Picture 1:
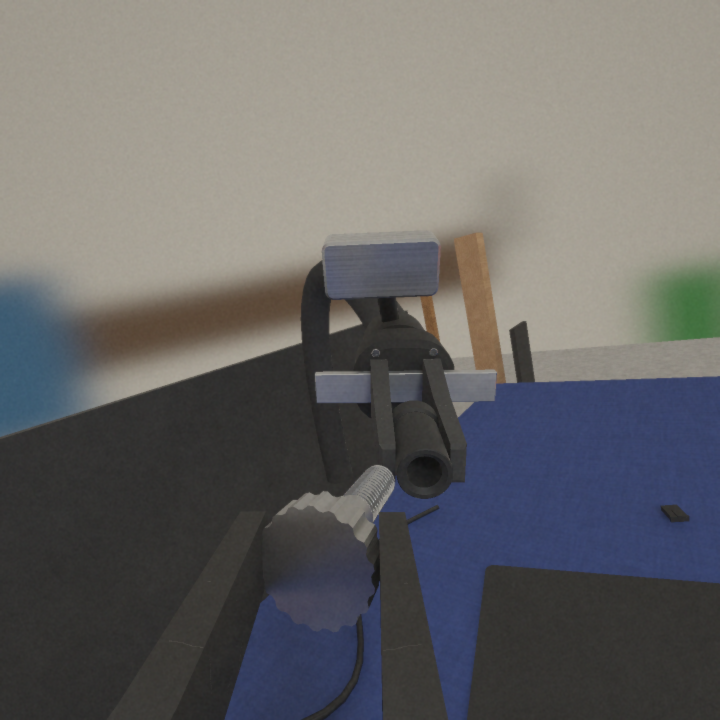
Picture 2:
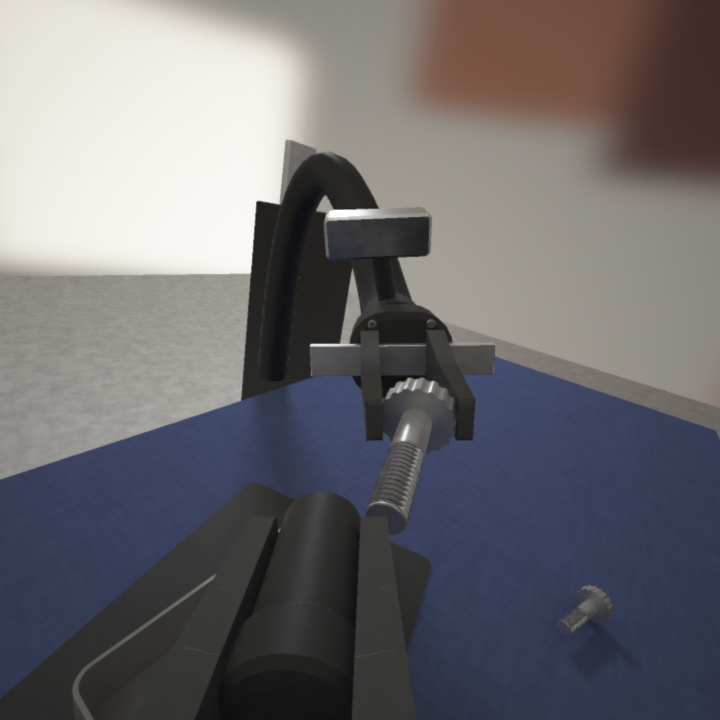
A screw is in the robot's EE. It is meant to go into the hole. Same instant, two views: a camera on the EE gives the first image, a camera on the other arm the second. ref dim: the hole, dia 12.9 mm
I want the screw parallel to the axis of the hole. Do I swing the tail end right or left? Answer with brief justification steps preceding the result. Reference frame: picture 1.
Tip at (379, 480)
50 mm back along its center line: (322, 556)
If it were straight, that would be at (382, 600)
The difference has a component of 53.8 px left
At about 4.25 px/mm, that's 53.8 / 4.25 = 12.7 mm
Its tail end leans asin(12.7 / 50) = 15° that way, so its tip points right
Final answer: Right
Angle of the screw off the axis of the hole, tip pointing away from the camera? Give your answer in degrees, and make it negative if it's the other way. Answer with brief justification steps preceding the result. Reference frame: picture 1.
Tip at (379, 480)
50 mm back along its center line: (322, 556)
If it were straight, that would be at (382, 600)
The difference has a component of 39.5 px closer to the camera
At about 3.55 px/mm, that's 39.5 / 3.55 = 11.1 mm
Its tail end leans asin(11.1 / 50) = 13° that way, so its tip points farther from the camera
Final answer: 13
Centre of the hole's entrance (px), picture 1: (424, 474)
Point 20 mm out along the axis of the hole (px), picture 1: (433, 509)
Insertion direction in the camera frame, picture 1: [0.03, -0.26, 0.96]
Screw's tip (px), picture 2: (385, 519)
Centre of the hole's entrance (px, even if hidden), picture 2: (323, 525)
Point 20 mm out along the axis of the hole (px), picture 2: (330, 482)
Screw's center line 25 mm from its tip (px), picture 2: (404, 460)
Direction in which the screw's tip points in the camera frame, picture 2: [-0.30, 0.42, -0.85]
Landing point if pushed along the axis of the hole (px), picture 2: (385, 527)
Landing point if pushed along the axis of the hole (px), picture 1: (379, 476)
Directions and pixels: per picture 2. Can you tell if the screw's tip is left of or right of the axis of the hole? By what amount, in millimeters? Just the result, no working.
16.4 mm right
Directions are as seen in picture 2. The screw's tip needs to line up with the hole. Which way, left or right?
Left
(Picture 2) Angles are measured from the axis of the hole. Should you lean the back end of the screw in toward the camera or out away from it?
away
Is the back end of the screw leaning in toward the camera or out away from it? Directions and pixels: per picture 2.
toward
